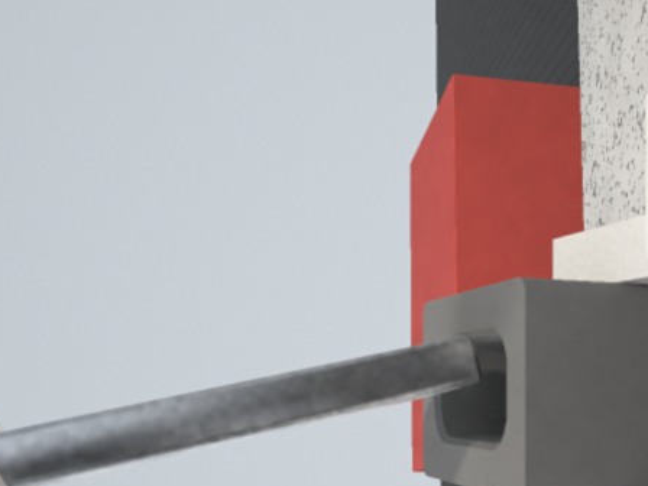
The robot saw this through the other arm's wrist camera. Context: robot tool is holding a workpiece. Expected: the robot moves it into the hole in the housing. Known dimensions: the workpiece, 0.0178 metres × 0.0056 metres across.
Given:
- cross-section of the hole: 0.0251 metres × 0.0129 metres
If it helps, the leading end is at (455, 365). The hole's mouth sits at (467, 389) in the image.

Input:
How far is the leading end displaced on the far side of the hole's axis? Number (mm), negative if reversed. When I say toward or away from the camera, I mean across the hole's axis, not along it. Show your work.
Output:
Leading end at (455, 365), hole at (467, 389)
Gap along the axis ≈ 1.9 mm
Pushed straight in, it lands at (470, 365)
Its miss has a component of 3.4 px nearer to the camera
Scale that way ≈ 2.75 px/mm
Offset = 3.4 / 2.75 = 1.2 mm
=> -1.2
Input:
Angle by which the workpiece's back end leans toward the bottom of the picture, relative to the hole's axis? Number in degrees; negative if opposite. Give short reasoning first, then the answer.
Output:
Leading end at (455, 365)
30 mm back along its center line: (205, 421)
If it were straight, that would be at (198, 362)
The difference has a component of 58.1 px toward the bottom of the picture
At about 9.06 px/mm, that's 58.1 / 9.06 = 6.4 mm
Its back end leans asin(6.4 / 30) = 12° that way, so its leading end points toward the top of the picture
=> 12
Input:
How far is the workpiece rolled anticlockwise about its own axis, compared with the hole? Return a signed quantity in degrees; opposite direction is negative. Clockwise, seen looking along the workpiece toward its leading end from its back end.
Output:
6
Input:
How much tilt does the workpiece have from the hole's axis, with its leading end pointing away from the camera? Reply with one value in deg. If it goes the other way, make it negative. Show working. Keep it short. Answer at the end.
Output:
If it were straight, the workpiece would be seen about 71° from end-on
It's seen about 70° from end-on
Its back end leans 71 - 70 = 1° nearer to the camera, so its leading end points further from the camera
=> 1
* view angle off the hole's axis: 70 degrees
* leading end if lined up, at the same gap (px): (452, 389)
